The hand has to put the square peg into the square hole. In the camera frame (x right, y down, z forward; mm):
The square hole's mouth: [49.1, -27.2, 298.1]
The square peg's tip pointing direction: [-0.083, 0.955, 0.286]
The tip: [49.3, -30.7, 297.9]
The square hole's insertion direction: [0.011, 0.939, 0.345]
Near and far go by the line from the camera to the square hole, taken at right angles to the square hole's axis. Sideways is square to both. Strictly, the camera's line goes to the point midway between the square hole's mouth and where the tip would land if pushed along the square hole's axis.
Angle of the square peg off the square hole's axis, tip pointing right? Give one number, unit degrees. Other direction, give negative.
-4.7

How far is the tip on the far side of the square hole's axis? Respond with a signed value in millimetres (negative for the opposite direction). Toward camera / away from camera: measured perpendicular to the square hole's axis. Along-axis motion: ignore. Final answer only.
1

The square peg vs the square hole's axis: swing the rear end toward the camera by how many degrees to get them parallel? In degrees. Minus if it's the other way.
4.4
